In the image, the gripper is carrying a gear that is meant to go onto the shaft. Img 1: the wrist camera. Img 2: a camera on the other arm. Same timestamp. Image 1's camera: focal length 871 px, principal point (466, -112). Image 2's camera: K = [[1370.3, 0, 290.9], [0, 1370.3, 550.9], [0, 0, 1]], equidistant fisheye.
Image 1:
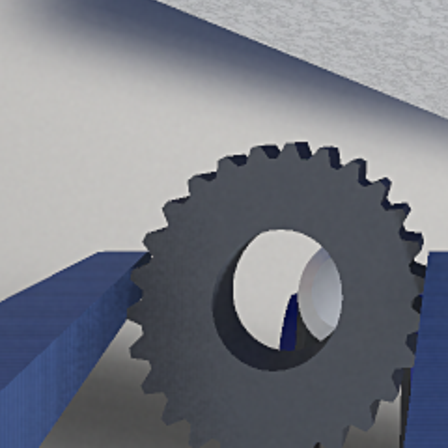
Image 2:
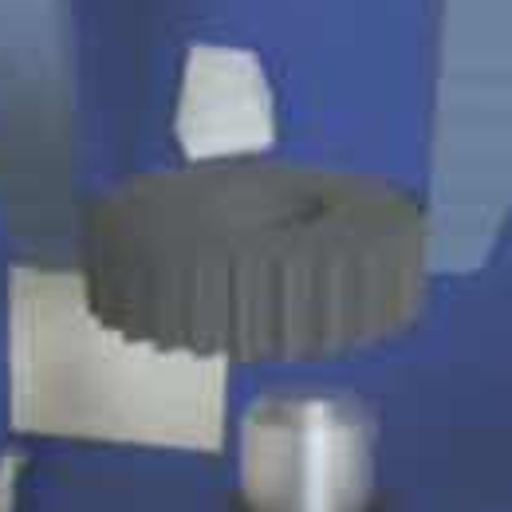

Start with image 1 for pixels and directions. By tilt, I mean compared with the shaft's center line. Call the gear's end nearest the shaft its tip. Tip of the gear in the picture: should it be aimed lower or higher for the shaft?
lower

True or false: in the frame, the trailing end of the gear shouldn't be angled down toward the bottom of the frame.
True

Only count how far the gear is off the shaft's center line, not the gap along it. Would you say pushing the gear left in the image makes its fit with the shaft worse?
Yes
